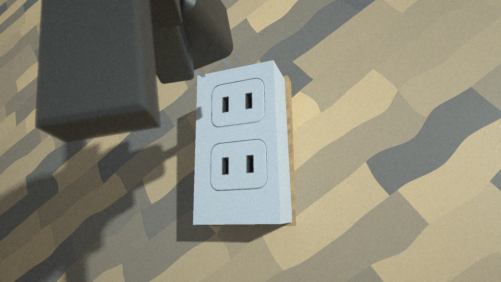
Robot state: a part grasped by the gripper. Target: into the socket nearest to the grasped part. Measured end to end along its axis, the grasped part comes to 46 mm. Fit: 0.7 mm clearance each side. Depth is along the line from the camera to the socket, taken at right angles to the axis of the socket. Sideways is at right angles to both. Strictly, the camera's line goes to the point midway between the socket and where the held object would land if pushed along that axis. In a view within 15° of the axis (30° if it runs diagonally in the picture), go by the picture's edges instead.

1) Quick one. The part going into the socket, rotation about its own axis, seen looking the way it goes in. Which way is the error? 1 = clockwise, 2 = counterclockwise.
2
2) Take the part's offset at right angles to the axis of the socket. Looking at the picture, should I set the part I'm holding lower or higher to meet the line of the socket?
lower
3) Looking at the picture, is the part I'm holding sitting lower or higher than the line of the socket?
higher
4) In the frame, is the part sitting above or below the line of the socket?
Above
